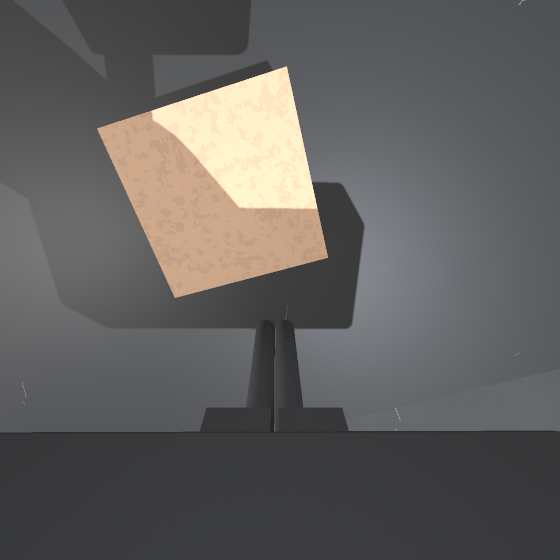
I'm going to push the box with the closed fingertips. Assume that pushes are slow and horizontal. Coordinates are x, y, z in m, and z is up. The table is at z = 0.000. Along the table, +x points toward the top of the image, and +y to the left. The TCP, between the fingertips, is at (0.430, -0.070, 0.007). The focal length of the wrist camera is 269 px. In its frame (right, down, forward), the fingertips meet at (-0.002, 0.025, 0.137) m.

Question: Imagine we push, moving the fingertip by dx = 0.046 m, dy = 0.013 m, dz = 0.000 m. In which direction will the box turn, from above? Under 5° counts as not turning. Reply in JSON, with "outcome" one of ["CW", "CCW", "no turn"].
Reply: {"outcome": "no turn"}

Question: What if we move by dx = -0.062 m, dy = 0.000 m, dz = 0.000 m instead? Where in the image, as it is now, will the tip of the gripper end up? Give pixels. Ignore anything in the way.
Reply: (275, 418)

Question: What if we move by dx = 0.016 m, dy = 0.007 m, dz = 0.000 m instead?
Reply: (261, 300)
